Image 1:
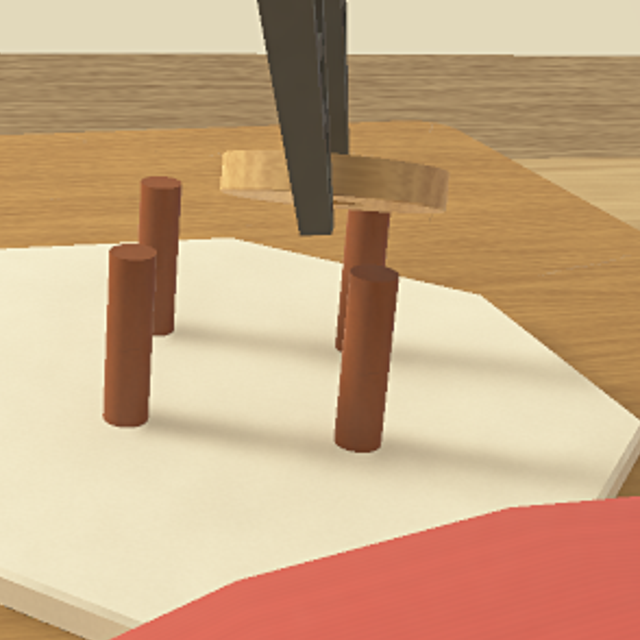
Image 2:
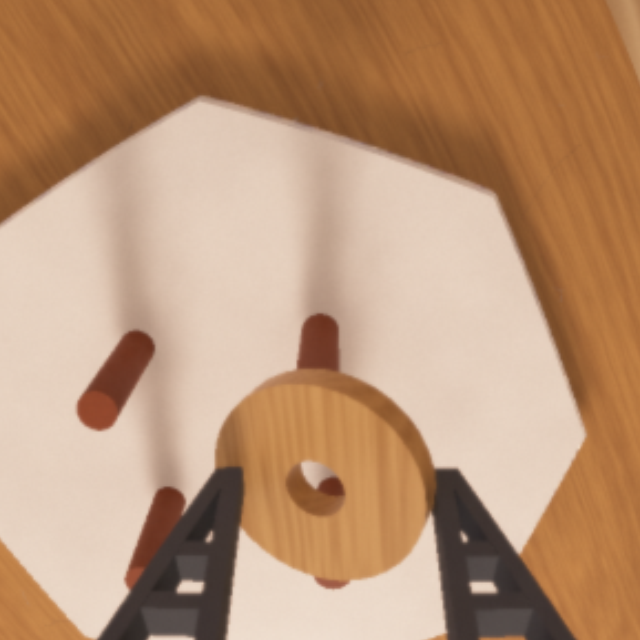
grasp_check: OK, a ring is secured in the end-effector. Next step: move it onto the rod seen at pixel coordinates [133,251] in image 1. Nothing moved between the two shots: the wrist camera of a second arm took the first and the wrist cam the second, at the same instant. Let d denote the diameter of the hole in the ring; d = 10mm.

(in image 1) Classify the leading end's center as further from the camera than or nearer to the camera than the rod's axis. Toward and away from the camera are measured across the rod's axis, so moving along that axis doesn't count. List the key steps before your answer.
Image 1: leading end at x=331, y=202, rod at x=133, y=251
Image 2: leading end at x=329, y=469, rod at x=333, y=574
Let g be the gap along the axis, d the offset away from image 1's camera, and s the offset to the right in image 1
s ≈ 31.4 mm
In image 1 it looks 9.3 mm out along the axis: 0.94 g + 0.34 d - 0.02 s = 9.3
In image 2 it looks -0.7 mm across the axis (right is positive): -0.99 d - 0.13 s = -0.7
Solving: g = 11.8 mm, d = -3.4 mm
Answer: nearer

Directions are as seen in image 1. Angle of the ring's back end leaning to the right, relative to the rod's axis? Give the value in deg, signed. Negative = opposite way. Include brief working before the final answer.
Leading end at x=331, y=202
10 mm back along its center line: x=337, y=139
If it were straight, that would be at x=337, y=141
The difference has a component of 1.8 px to the right
At about 6.42 px/mm, that's 1.8 / 6.42 = 0.3 mm
Its back end leans asin(0.3 / 10) = 2° that way, so its leading end points to the left
Answer: 2

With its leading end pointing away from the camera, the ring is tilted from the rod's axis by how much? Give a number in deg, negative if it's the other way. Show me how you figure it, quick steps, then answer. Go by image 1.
If it were straight, the ring would be seen about 72° from end-on
It's seen about 93° from end-on
Its back end leans 93 - 72 = 21° further from the camera, so its leading end points nearer to the camera
Answer: -21
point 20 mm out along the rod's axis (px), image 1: x=138, y=135
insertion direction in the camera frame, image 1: [-0.03, 0.95, 0.32]
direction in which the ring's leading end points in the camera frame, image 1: [-0.10, 0.99, -0.04]
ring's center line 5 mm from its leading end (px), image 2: x=317, y=485
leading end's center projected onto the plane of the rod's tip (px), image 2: x=330, y=434
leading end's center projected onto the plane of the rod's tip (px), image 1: x=325, y=272

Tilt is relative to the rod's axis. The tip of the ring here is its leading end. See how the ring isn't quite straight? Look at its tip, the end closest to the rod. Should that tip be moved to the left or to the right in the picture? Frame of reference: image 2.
Left
